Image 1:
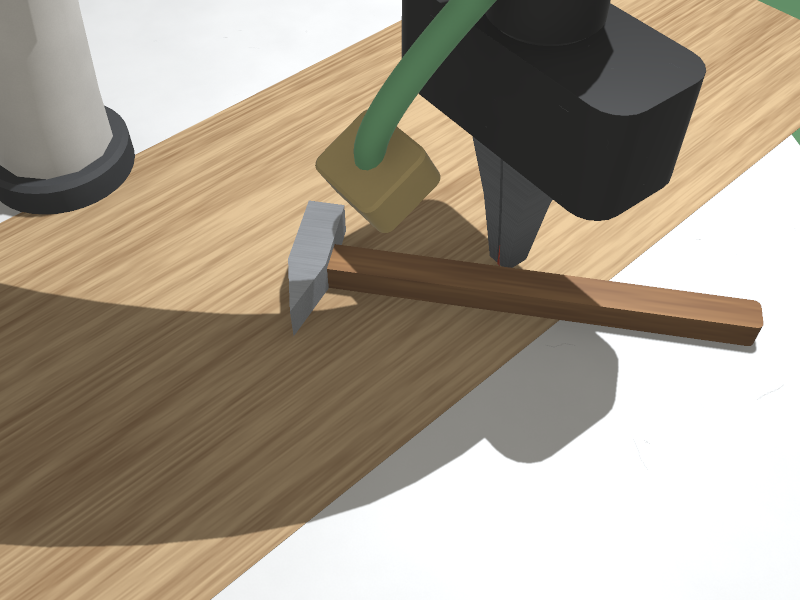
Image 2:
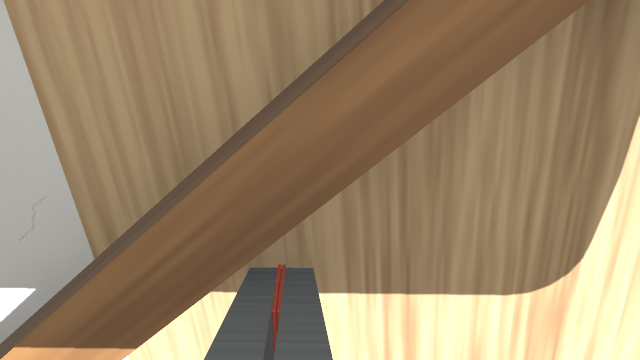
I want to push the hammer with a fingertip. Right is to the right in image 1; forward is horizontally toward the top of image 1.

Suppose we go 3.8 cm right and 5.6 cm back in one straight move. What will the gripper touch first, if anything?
The hammer
